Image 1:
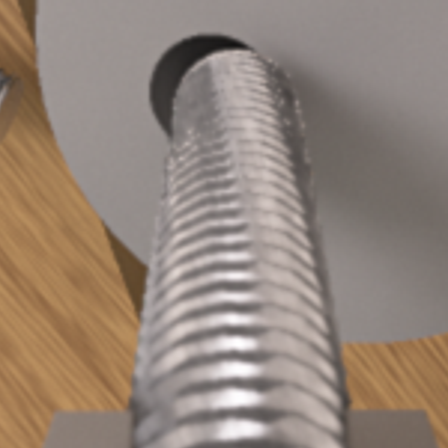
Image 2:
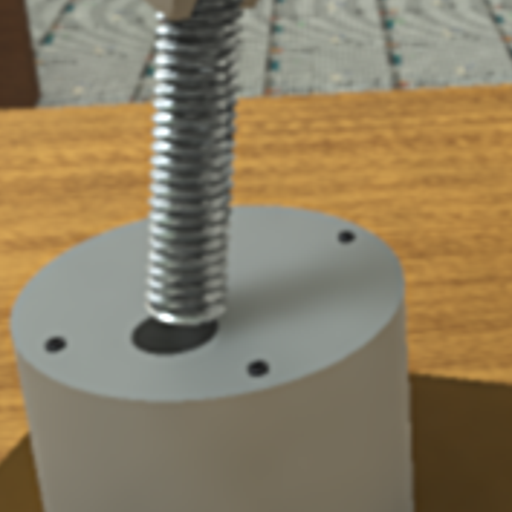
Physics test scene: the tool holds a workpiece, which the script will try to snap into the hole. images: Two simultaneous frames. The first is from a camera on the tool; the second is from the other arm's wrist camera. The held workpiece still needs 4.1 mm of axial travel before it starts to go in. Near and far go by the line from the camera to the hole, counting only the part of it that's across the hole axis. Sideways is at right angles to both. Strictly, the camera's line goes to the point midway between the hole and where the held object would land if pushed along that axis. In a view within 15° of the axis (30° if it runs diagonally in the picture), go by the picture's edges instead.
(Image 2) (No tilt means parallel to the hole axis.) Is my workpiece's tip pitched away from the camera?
No.
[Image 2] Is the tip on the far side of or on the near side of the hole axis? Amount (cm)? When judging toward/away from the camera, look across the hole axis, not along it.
Far side, 0.3 cm
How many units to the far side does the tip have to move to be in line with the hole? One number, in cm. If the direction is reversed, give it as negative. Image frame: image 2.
-0.3
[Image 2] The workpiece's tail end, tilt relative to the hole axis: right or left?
Right
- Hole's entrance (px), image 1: [212, 96]
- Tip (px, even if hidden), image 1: [236, 106]
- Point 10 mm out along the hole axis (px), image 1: [201, 116]
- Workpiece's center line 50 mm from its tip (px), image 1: [237, 274]
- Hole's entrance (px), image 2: [175, 331]
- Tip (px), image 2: [185, 308]
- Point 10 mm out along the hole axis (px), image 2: [170, 296]
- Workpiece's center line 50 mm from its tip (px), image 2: [195, 116]
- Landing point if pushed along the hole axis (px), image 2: [187, 323]
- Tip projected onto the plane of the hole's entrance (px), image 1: [240, 97]
